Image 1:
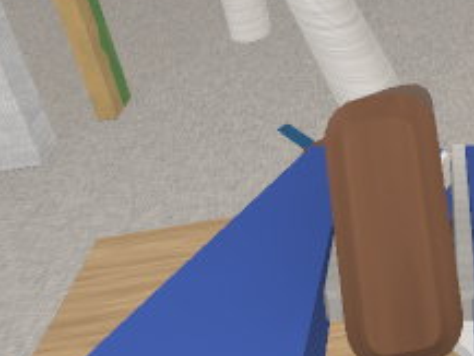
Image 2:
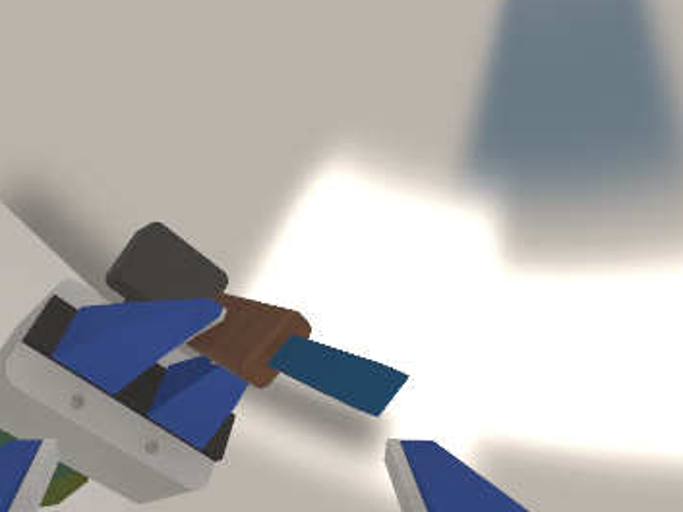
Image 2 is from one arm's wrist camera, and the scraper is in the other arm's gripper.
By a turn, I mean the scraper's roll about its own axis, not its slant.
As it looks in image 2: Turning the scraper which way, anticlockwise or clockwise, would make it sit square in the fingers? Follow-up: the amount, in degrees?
anticlockwise, 8.3 degrees

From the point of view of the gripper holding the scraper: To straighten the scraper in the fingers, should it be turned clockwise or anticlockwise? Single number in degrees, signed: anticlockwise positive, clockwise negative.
-8.3

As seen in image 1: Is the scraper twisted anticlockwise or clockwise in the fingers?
anticlockwise

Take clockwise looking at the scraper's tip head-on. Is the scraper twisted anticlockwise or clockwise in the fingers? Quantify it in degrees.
clockwise, 8.3 degrees

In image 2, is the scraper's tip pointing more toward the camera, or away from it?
toward
